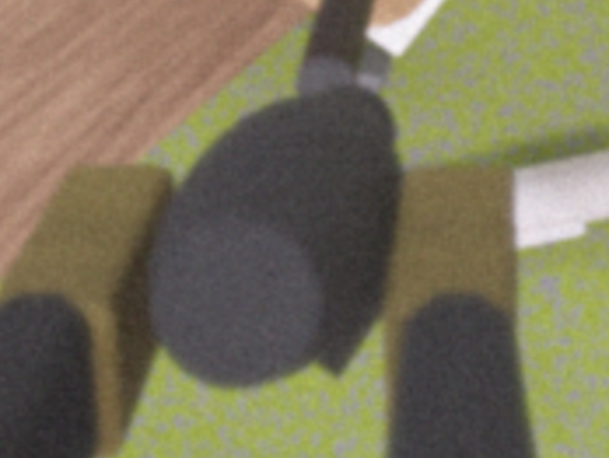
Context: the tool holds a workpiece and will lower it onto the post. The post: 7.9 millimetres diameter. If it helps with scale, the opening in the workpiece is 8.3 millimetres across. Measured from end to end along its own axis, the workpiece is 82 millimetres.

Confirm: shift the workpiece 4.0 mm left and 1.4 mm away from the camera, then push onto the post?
Not yet. Tilt the workpiece's rear end 4.0° right and 18.0° away from the camera, pivoting on its leading end. Then make that move, and guide it straight on.
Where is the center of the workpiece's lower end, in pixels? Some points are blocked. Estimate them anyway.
(346, 133)
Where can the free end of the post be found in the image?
(325, 84)
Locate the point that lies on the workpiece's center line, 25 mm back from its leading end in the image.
(323, 169)
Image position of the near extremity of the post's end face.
(332, 57)
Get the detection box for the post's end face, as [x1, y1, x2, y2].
[295, 56, 356, 112]
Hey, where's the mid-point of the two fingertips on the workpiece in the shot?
(292, 233)
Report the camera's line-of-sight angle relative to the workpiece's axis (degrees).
10.2
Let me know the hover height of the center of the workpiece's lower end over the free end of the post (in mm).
14.2
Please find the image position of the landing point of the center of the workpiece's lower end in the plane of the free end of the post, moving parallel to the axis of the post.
(358, 82)
